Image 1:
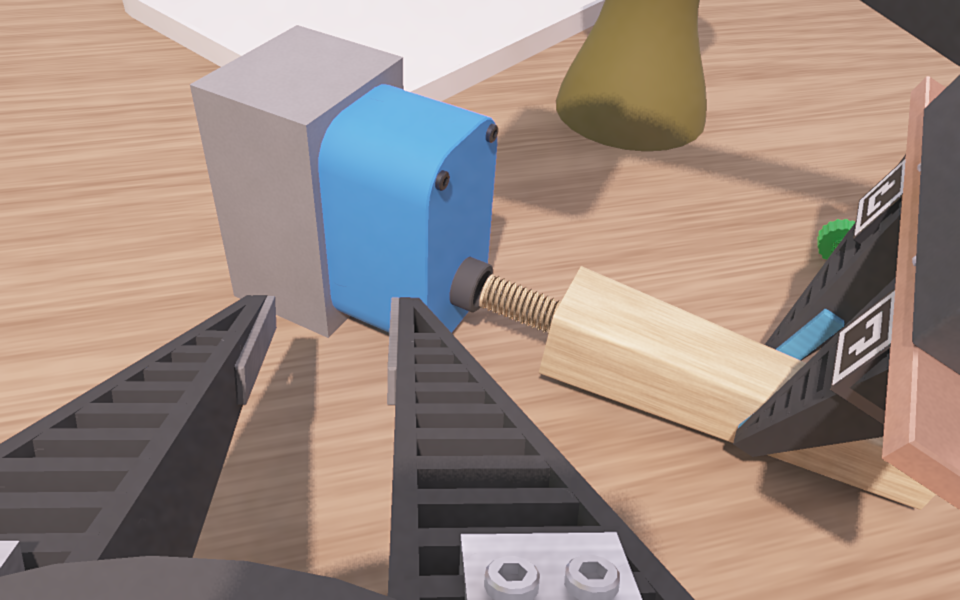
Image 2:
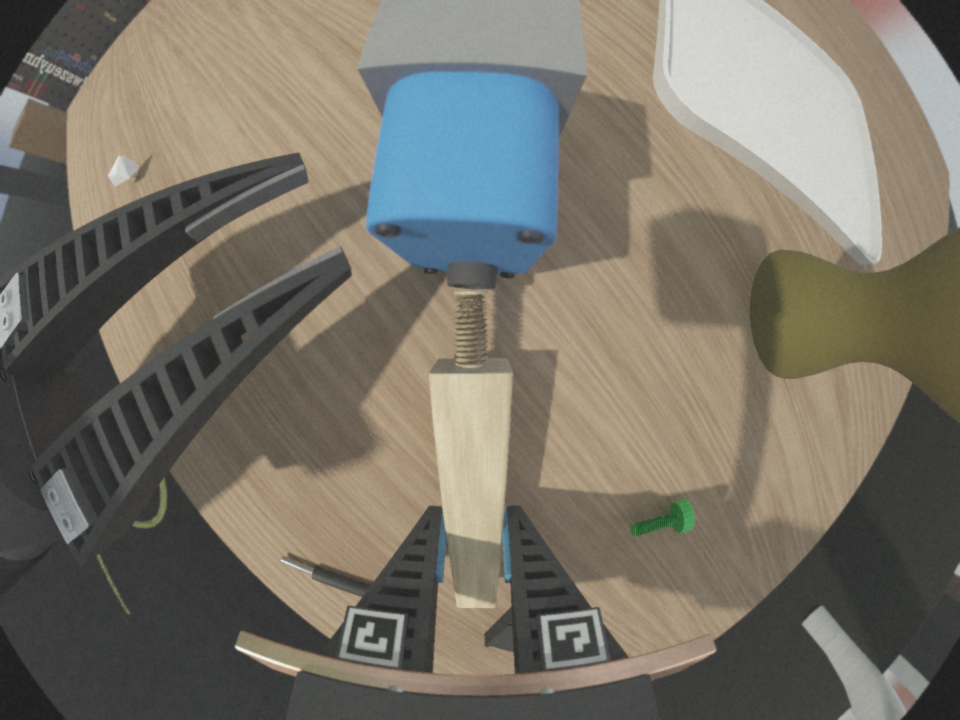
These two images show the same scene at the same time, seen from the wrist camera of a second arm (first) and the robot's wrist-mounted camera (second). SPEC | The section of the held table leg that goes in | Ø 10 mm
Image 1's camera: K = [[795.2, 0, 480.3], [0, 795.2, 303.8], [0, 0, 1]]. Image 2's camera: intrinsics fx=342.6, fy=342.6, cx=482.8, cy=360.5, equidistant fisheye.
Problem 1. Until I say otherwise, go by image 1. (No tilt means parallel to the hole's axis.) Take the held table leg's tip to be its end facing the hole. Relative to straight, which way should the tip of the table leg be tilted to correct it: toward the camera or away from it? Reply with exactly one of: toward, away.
away
